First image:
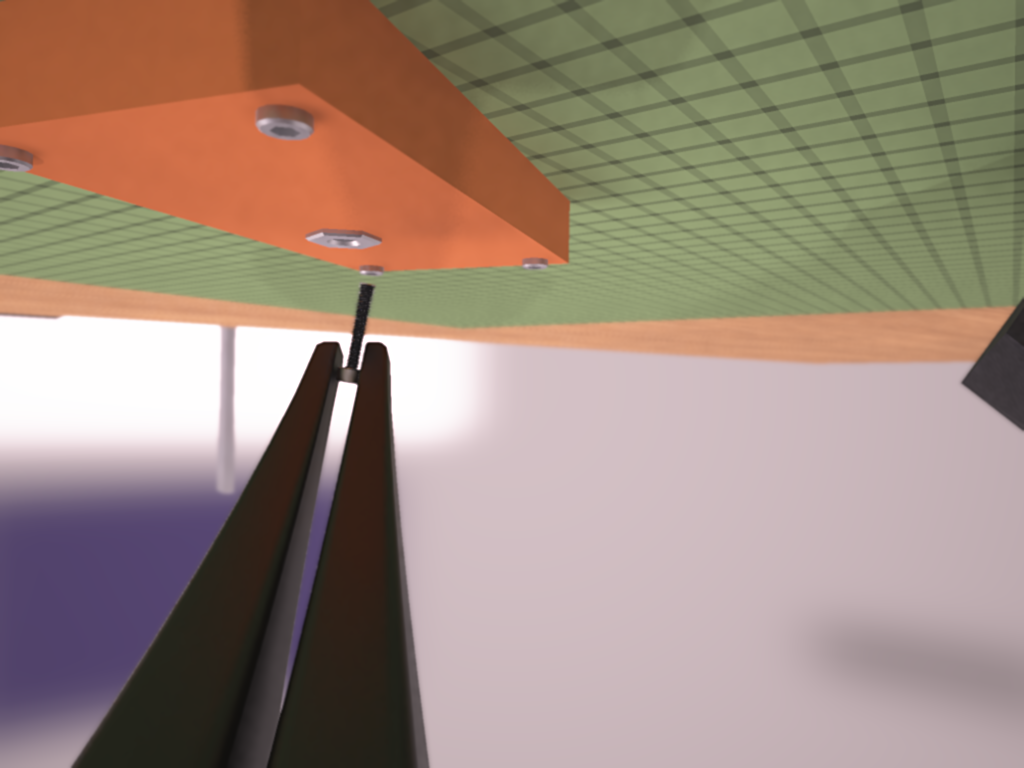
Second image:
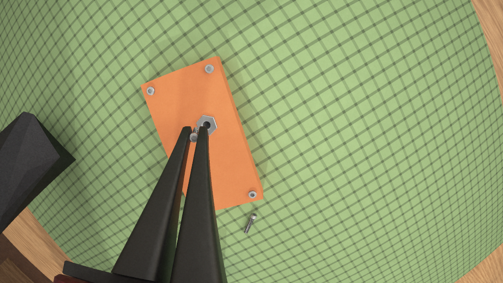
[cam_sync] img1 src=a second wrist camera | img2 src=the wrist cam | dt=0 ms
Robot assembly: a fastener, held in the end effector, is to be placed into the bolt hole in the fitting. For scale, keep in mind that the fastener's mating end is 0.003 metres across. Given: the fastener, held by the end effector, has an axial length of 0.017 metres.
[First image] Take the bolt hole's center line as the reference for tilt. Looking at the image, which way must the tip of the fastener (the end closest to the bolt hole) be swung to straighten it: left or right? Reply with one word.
left
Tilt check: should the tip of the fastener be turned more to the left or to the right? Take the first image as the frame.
left
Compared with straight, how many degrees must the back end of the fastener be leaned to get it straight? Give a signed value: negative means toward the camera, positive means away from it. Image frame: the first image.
-3°
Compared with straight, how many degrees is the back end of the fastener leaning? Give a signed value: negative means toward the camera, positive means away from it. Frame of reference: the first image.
+3°
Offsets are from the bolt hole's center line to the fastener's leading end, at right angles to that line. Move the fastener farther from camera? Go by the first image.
Yes
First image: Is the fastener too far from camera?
No
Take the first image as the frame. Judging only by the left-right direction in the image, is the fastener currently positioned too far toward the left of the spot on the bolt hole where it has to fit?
No
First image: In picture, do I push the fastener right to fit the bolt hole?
No
